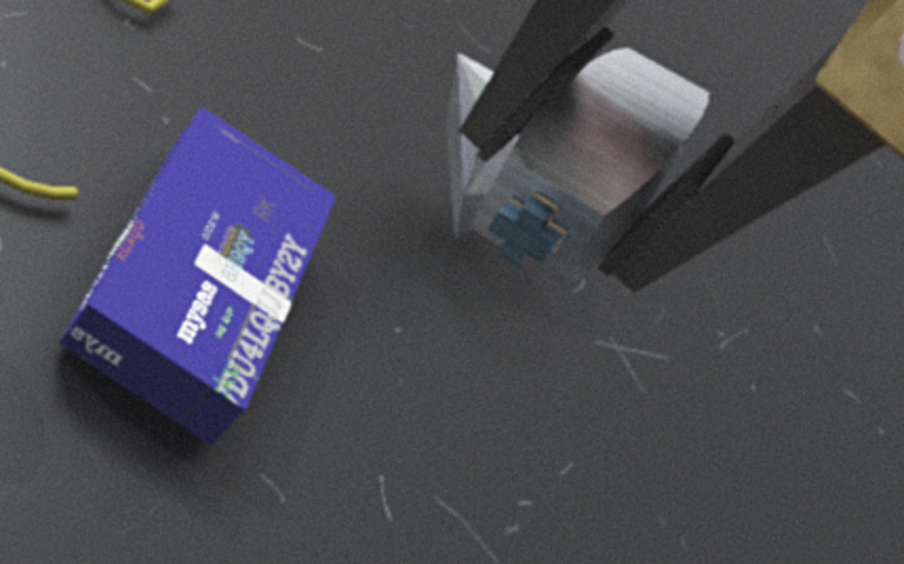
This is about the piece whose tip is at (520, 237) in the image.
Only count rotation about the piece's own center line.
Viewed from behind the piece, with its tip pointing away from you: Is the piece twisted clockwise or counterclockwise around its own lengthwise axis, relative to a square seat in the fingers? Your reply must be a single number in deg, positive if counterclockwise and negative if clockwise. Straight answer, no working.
-13
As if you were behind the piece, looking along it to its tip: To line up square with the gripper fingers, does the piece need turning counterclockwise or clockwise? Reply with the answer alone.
counterclockwise
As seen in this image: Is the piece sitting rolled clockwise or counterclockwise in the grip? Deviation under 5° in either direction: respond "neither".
counterclockwise
